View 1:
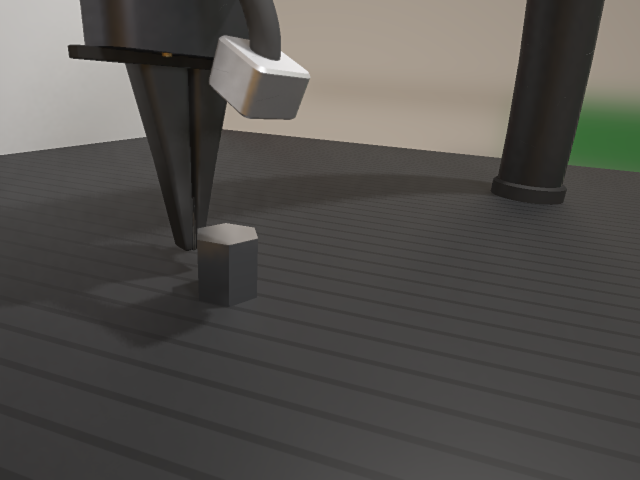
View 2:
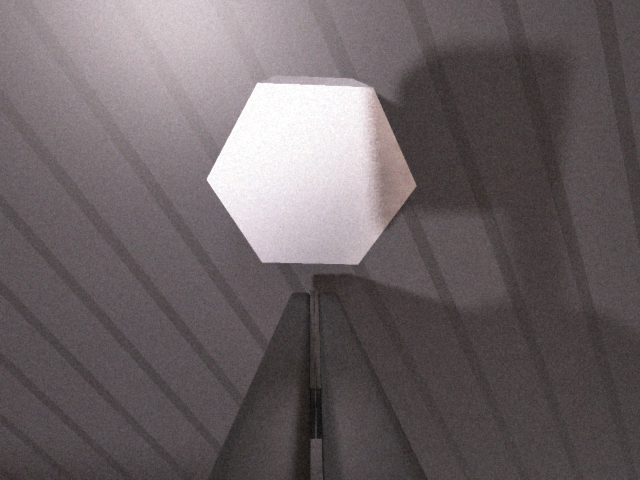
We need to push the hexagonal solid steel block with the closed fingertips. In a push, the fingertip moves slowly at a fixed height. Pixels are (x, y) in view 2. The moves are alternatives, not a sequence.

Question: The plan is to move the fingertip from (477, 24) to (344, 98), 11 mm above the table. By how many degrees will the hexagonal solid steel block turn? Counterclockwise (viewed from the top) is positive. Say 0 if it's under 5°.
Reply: 20

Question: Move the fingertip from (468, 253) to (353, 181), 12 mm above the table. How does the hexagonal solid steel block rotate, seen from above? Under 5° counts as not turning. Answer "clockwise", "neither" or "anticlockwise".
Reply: neither

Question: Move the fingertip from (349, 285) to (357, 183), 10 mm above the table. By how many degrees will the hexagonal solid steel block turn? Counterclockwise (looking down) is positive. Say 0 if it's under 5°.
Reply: 13

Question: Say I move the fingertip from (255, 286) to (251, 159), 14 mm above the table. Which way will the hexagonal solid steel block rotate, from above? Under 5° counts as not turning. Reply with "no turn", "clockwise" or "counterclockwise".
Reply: clockwise

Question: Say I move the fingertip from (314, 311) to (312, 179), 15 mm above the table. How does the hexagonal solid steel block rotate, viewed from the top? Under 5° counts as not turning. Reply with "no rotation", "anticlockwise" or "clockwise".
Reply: no rotation
